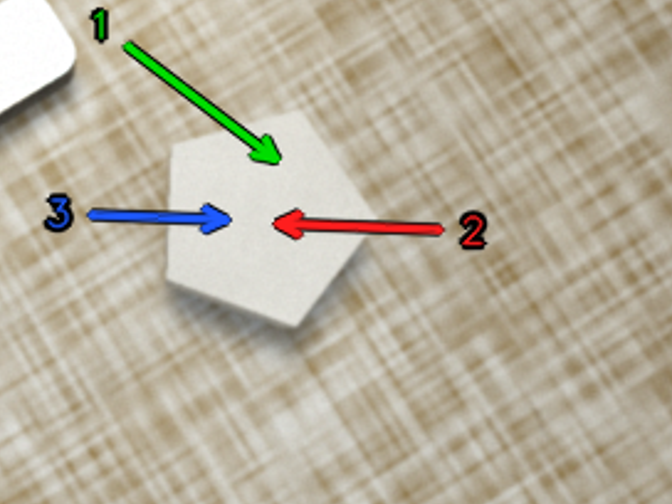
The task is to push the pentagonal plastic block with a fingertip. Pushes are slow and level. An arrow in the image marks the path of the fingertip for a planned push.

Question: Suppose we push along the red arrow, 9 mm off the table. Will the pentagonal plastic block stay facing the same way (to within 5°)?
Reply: Yes

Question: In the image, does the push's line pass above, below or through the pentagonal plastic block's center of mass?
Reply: Through it

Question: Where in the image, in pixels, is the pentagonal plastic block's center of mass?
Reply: (257, 220)

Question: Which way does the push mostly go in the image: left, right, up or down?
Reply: left

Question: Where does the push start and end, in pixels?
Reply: From (439, 229) to (278, 223)
